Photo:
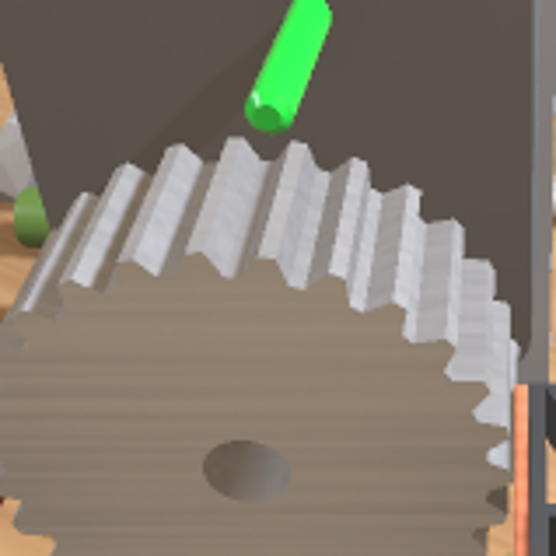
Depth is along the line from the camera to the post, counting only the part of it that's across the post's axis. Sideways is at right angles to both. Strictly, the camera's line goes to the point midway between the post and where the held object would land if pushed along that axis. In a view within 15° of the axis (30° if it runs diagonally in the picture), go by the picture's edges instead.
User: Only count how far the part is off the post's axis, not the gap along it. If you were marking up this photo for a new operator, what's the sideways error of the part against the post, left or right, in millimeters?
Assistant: Right, 9.6 mm

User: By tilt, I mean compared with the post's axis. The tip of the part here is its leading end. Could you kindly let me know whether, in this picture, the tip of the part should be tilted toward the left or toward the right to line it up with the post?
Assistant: The tip should be tilted toward the right.

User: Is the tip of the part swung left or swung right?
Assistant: It's swung left.
